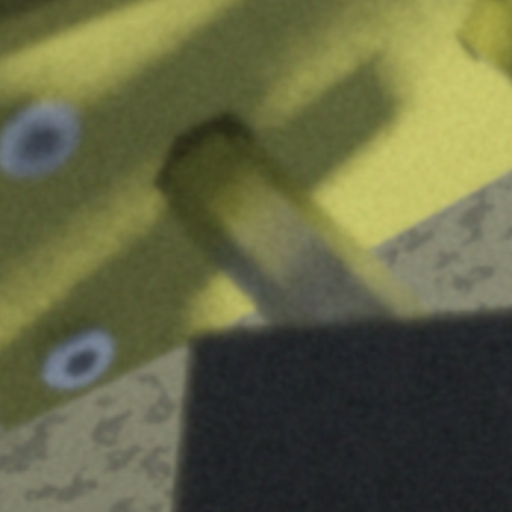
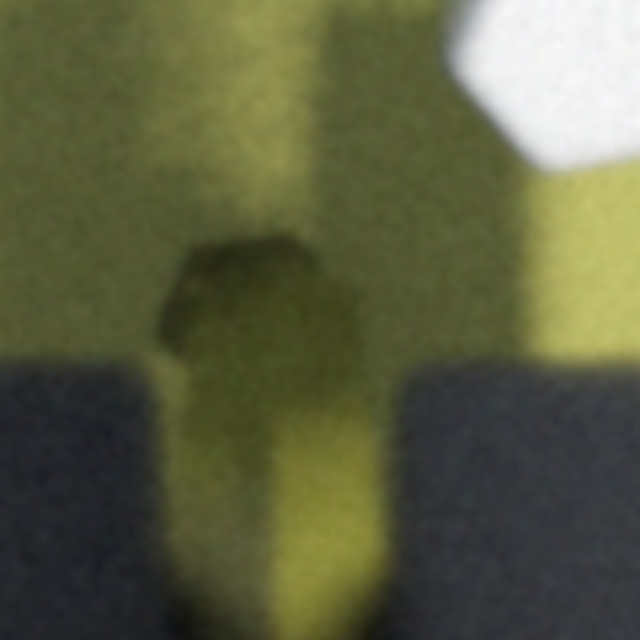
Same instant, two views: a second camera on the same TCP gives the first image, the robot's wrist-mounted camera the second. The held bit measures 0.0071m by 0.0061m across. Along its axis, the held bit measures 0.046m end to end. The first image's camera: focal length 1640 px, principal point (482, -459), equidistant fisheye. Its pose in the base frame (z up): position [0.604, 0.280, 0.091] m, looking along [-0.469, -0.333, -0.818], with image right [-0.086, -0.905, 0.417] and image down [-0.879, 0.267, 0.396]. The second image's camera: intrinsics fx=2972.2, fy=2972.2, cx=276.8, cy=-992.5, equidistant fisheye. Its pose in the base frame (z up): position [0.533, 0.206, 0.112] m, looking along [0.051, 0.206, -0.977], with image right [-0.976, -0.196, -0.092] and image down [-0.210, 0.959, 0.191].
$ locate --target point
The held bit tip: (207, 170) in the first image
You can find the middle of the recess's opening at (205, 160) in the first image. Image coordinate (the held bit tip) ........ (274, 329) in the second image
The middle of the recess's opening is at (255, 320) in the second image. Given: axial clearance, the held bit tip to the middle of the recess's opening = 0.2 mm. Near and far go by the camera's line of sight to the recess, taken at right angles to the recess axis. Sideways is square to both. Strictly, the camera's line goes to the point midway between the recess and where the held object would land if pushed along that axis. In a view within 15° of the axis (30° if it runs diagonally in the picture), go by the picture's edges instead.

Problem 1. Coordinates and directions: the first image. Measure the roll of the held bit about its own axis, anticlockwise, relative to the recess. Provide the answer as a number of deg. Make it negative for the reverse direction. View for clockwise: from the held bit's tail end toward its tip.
21
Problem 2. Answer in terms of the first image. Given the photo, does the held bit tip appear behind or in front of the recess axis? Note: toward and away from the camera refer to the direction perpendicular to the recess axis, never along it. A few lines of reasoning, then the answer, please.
The first image: tip at (207, 170), recess at (205, 160)
The second image: tip at (274, 329), recess at (255, 320)
Let g be the gap along the axis, d the offset away from the first image's camera, and s the offset to the right in the first image
s ≈ -0.4 mm
In the first image it looks 0.6 mm out along the axis: 0.8 g + 0.61 d = 0.6
In the second image it looks 0.7 mm across the axis (right is positive): 1.0 d - 0.1 s = 0.7
Solving: g = 0.2 mm, d = 0.7 mm
So: behind
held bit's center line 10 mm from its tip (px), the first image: (303, 271)
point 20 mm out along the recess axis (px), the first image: (408, 373)
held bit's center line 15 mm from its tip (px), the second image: (275, 493)
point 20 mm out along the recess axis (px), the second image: (251, 554)
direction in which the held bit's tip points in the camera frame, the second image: [0.00, 0.07, 1.00]
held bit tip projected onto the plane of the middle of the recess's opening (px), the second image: (274, 327)
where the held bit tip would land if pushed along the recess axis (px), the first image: (205, 169)
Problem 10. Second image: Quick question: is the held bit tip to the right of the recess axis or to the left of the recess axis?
right
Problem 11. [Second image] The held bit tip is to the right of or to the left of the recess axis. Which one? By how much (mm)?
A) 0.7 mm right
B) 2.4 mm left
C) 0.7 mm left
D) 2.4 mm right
A
